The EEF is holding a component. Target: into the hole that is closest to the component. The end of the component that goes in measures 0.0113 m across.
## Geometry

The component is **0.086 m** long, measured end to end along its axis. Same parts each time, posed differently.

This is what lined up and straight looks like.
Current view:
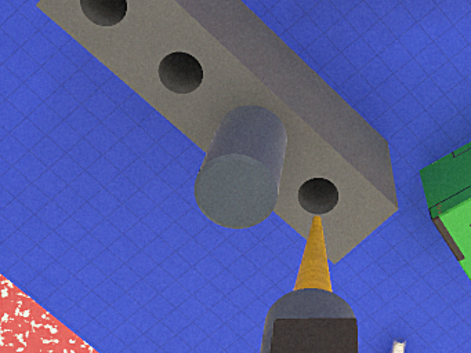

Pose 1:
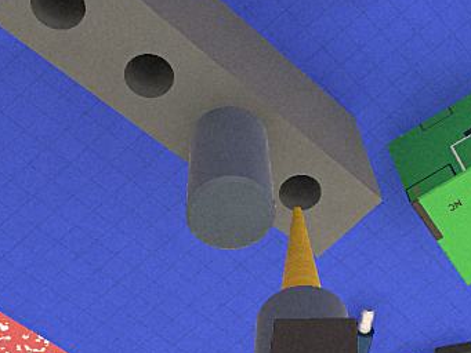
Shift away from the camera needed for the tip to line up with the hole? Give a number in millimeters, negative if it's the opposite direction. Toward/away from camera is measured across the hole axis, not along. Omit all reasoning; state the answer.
-0.8
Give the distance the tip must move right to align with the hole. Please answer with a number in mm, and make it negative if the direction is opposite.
1.6
